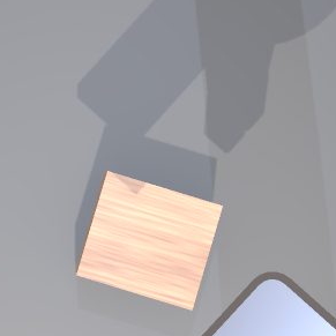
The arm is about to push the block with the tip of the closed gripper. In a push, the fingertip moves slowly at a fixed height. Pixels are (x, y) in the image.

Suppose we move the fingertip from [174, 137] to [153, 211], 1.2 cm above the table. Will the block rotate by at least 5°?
No
